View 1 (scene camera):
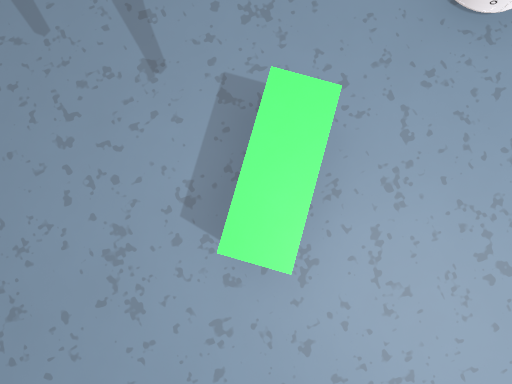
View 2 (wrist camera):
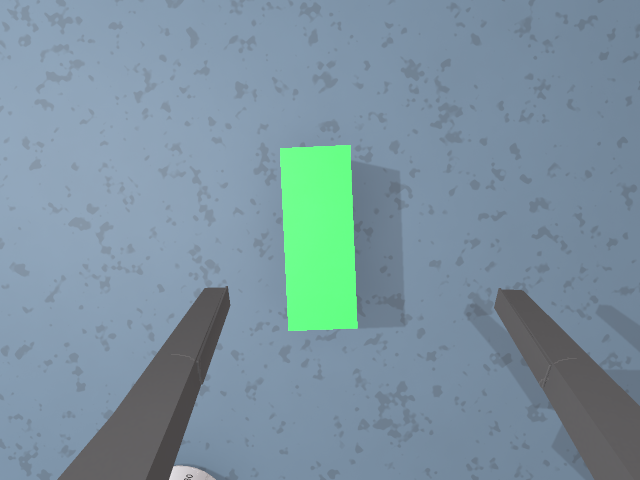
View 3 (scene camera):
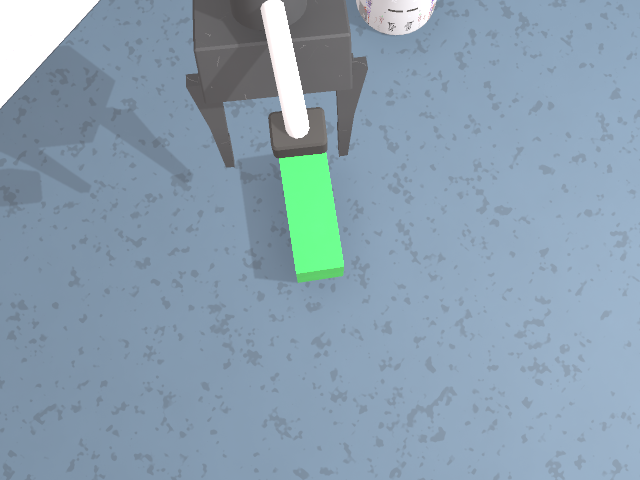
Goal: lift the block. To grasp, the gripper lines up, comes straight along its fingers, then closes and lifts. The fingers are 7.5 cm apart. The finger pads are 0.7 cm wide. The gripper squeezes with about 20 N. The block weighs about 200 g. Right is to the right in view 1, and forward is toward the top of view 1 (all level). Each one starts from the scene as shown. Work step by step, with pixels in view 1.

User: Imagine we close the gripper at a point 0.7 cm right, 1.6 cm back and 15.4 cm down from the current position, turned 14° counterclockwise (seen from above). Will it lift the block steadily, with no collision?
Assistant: Open fingertips: (213, 172) and (329, 182)
Their height above the table: 1.9 cm
Way in: clear.
The fingers overlap it by 3.8 cm from their tips.
Width at the pads: 4.3 cm
Once gripped, the pads press on it about 5° from head-on.
Weight: about 200 g
Center of mass: (277, 174)
The pads can hold that.
Answer: Yes.

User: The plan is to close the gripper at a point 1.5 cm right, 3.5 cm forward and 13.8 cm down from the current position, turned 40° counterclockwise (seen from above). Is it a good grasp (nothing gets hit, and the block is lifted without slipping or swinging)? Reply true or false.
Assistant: Open fingertips: (228, 112) and (342, 69)
Their height above the table: 3.5 cm
Way in: clear.
The fingers overlap it by 1.9 cm from their tips.
They meet a corner or a slope.
That's too steep for friction to hold.
Answer: false

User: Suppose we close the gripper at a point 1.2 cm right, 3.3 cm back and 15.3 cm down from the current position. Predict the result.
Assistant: Open fingertips: (224, 185) and (336, 222)
Their height above the table: 2.0 cm
Way in: clear.
The fingers overlap it by 3.7 cm from their tips.
Width at the pads: 4.0 cm
Once gripped, the pads press on it head-on.
Weight: about 200 g
Center of mass: (277, 174)
The pads can hold that.
Answer: It's held firmly, and lifts cleanly.

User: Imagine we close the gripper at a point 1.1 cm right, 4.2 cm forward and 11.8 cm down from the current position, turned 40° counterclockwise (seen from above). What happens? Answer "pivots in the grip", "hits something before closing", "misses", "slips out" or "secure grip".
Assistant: Open fingertips: (216, 85) and (345, 36)
Their height above the table: 5.5 cm
Way in: clear.
Between the pads: nothing. They close 0.3 cm short of it.
Answer: misses

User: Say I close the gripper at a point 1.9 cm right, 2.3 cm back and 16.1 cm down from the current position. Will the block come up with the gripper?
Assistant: Open fingertips: (235, 171) and (342, 207)
Their height above the table: 1.2 cm
Way in: clear.
The fingers overlap it by 4.6 cm from their tips.
Width at the pads: 4.0 cm
Once gripped, the pads press on it head-on.
Weight: about 200 g
Center of mass: (277, 174)
The pads can hold that.
Answer: Yes
